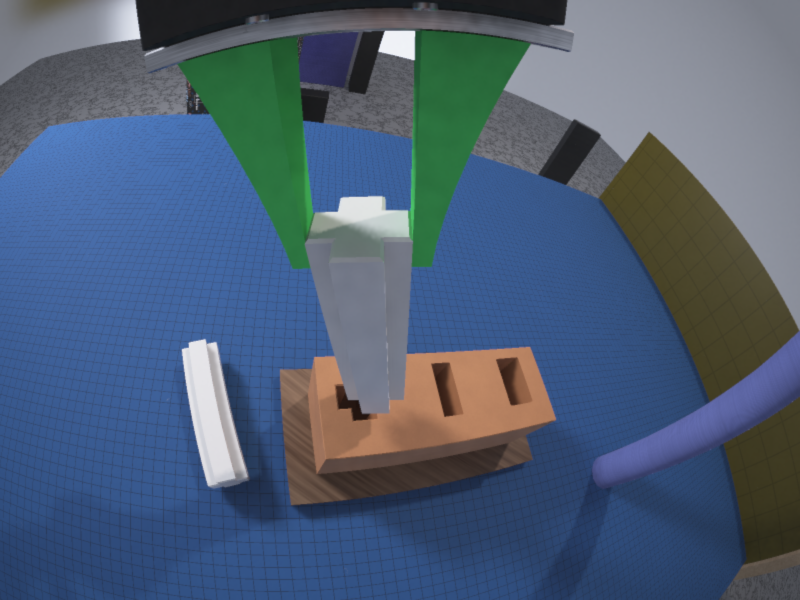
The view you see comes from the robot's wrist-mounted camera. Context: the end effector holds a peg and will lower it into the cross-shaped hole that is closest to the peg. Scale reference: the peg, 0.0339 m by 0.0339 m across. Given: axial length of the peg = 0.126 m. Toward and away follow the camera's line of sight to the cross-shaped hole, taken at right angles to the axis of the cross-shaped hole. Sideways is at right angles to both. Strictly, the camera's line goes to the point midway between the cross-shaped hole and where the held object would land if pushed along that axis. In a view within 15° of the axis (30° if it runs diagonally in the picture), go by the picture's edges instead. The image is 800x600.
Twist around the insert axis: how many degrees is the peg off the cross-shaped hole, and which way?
10.6°, clockwise

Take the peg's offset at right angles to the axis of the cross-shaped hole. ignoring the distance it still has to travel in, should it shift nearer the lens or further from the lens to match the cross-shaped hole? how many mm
further from the lens, 1.9 mm

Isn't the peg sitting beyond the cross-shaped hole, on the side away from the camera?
No

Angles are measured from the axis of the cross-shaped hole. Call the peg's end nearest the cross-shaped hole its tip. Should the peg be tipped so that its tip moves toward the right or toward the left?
Its tip should move toward the left.

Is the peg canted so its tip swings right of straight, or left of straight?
Right

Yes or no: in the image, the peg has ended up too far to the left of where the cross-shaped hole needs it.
No

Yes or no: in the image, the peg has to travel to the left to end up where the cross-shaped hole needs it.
Yes

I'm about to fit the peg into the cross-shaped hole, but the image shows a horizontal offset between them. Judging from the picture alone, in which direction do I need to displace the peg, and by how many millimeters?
Left, 5.3 mm.
